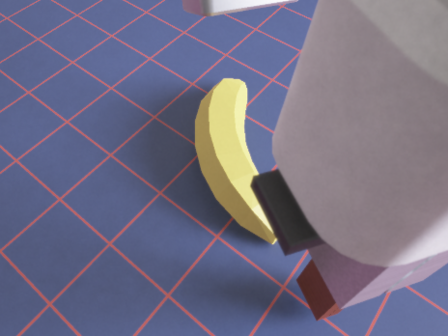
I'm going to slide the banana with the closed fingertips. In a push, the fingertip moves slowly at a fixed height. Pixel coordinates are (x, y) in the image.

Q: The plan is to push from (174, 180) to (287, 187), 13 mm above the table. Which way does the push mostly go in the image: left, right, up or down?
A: right

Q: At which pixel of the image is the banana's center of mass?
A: (228, 145)

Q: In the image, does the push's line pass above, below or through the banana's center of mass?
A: Below it

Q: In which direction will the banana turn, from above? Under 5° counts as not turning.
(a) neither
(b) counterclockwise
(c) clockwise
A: b
